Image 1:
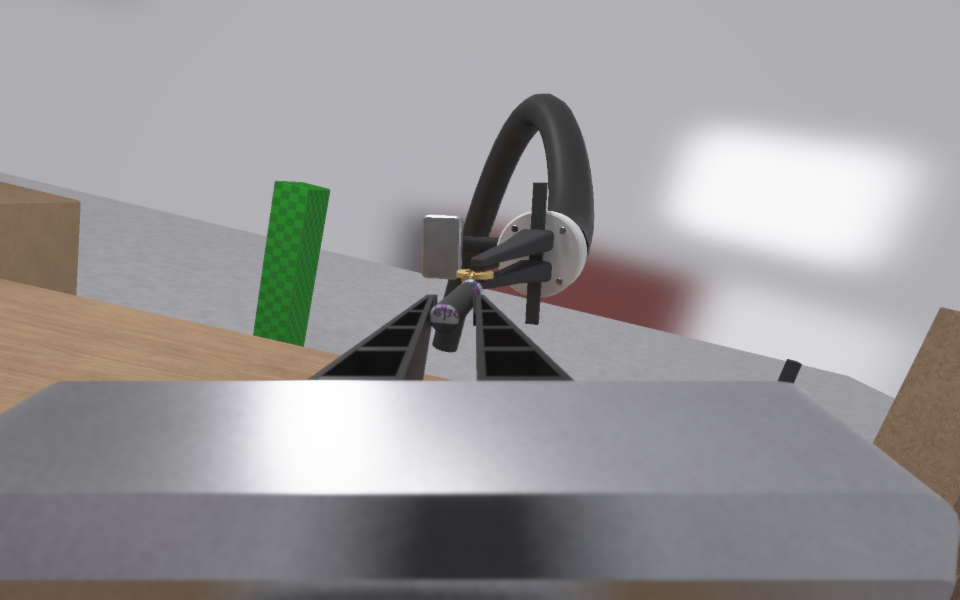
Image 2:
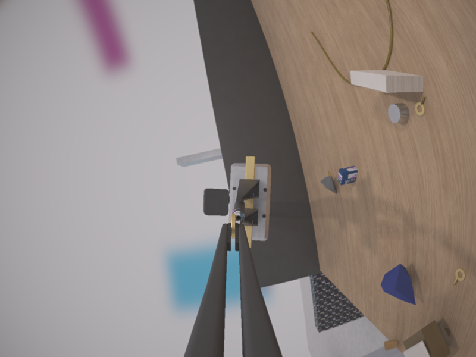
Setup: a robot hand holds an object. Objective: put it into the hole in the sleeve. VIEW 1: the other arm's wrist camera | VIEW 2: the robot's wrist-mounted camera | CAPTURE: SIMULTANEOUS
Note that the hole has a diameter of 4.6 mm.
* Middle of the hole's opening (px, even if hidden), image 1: (470, 291)
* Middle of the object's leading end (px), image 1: (466, 279)
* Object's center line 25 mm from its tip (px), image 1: (477, 272)
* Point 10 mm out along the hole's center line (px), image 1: (475, 286)
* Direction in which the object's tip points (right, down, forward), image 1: [-0.20, 0.18, -0.96]
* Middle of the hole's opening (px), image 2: (238, 218)
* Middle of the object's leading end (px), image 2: (233, 216)
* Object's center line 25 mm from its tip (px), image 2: (233, 229)
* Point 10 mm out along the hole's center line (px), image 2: (237, 223)
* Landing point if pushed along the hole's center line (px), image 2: (233, 214)
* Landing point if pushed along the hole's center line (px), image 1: (463, 281)
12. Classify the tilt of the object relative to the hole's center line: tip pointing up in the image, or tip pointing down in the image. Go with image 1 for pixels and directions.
Up
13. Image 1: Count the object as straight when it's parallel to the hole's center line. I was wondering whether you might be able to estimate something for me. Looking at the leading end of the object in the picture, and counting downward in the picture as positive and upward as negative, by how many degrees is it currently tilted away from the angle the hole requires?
-3°
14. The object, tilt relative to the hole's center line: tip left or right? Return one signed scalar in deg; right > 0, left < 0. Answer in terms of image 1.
0
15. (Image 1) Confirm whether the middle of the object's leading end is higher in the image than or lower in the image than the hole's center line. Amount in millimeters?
Higher, 3.8 mm
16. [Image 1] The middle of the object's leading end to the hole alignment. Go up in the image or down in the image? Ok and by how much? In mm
Down, 3.8 mm
